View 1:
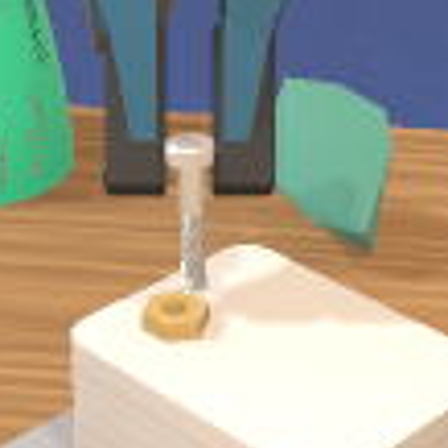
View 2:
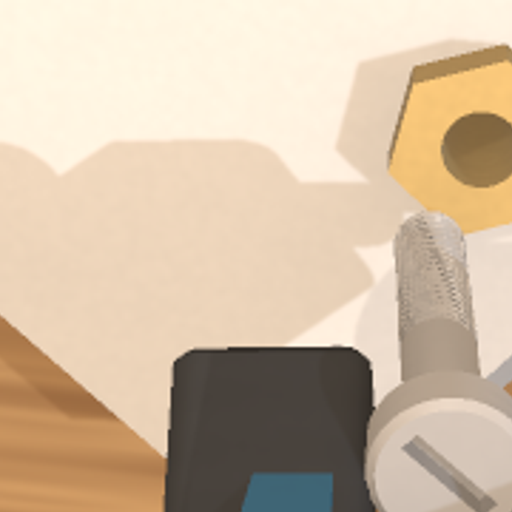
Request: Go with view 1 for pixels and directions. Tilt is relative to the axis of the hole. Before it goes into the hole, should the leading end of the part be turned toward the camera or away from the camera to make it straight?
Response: away

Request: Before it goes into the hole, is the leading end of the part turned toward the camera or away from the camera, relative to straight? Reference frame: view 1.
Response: toward

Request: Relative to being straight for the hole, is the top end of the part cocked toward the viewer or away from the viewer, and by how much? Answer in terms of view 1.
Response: Away from the viewer, 3°

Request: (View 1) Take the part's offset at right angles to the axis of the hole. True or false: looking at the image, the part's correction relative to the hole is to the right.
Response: False

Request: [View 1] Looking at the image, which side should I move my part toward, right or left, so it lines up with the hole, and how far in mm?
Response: Left, 2.9 mm

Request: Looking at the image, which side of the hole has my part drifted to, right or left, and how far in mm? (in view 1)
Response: Right, 2.9 mm

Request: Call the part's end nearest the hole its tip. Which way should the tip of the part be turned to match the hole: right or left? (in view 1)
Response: Left

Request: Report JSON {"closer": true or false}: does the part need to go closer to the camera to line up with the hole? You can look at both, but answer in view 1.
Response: {"closer": true}

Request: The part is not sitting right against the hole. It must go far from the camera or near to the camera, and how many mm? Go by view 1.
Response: Near to the camera, by 5.3 mm.
